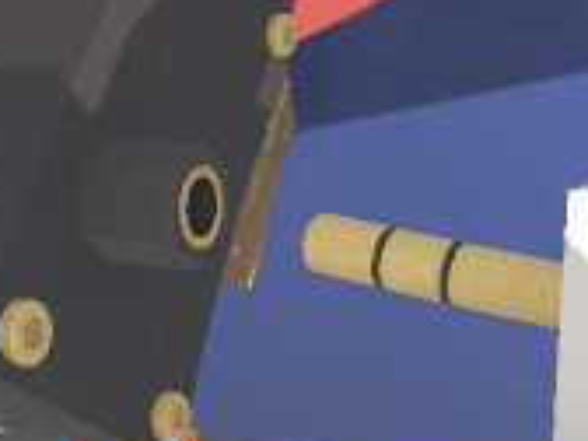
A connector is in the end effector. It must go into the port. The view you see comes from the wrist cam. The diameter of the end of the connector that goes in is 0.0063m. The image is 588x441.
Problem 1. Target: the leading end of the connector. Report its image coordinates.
(312, 240)
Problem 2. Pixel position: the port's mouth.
(201, 207)
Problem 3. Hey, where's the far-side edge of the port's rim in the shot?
(216, 208)
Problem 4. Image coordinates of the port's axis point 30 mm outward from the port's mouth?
(457, 224)
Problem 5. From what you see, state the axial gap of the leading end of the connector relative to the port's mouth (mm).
13.3
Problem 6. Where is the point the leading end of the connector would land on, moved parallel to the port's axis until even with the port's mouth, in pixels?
(208, 231)
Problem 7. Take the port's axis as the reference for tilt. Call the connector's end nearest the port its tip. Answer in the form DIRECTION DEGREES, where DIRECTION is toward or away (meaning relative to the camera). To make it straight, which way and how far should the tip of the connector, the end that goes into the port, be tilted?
toward 5.3
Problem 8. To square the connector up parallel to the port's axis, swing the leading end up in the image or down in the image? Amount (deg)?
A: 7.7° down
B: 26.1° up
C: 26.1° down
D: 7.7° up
A
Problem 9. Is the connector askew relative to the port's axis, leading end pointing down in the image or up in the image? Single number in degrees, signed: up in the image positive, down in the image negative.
7.7
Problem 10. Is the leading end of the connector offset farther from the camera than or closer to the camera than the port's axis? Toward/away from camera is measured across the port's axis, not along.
Farther
